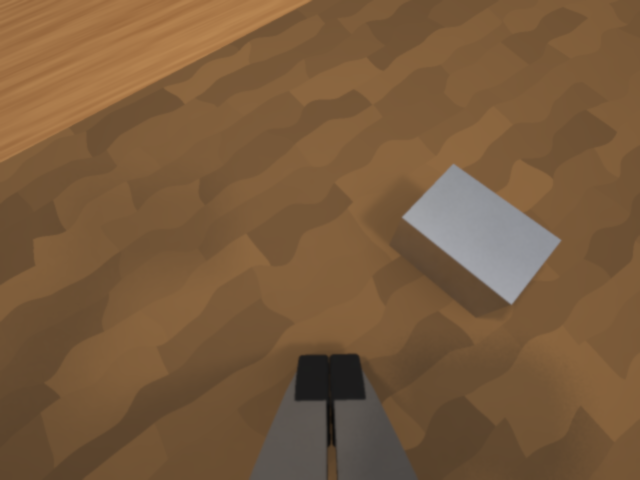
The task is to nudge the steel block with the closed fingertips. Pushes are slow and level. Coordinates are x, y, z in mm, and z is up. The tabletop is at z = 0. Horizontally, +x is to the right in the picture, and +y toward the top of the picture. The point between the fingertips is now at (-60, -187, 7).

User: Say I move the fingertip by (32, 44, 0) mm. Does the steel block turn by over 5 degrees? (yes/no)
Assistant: yes
